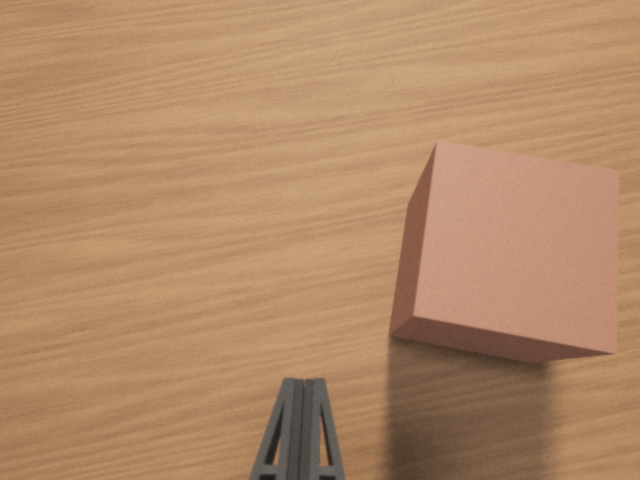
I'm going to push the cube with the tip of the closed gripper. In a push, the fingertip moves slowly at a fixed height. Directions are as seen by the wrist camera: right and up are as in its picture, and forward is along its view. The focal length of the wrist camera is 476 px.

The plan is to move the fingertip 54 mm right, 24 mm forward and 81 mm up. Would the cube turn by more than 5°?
Yes

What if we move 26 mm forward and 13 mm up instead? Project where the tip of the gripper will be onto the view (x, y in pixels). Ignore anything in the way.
(307, 321)

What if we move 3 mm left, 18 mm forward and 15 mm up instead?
(295, 321)

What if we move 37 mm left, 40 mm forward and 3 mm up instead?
(205, 344)

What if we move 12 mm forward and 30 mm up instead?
(305, 273)
